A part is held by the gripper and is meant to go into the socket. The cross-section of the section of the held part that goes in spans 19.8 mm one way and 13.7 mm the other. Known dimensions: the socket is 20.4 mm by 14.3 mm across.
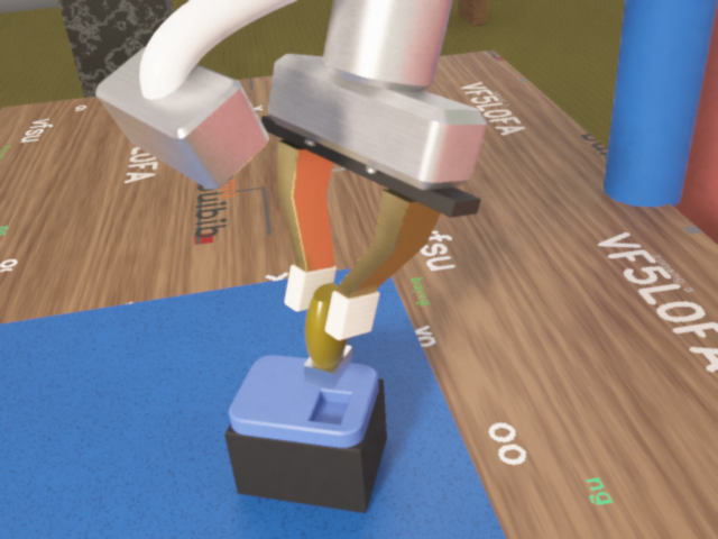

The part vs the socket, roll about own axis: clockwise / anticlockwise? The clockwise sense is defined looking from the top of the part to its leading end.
Clockwise
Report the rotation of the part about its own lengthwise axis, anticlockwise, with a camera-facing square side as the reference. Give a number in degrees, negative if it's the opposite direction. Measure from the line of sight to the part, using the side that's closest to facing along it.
-26.1
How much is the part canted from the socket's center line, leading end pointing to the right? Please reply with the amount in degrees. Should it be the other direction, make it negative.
-3.9
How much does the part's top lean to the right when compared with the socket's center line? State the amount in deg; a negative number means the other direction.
+3.9
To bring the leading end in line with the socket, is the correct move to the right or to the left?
Left
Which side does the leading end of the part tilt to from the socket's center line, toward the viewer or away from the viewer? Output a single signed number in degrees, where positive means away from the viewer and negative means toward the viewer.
+1.2
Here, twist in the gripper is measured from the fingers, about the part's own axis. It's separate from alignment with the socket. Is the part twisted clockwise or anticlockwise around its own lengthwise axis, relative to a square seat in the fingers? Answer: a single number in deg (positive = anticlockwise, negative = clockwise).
+23.3
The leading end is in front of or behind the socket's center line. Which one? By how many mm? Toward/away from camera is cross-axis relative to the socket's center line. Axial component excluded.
Behind, 2 mm
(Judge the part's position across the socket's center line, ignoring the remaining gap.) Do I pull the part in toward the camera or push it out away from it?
Pull it in toward the camera, 2 mm.
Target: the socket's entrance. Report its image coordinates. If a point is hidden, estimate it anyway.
[330, 406]
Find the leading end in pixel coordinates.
[328, 372]
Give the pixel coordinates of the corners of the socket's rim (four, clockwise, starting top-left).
[321, 389], [350, 393], [339, 423], [309, 419]
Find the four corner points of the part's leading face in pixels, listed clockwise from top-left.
[324, 356], [350, 364], [332, 390], [305, 381]
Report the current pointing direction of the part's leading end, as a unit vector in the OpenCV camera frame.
[0.00, 0.83, 0.56]
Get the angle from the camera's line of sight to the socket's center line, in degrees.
47.5°
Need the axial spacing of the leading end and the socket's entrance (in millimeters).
18 mm
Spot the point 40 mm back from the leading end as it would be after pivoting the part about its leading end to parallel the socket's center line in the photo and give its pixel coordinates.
[320, 298]
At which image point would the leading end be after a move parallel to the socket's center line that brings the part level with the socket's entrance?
[331, 403]
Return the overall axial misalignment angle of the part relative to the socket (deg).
4.0°
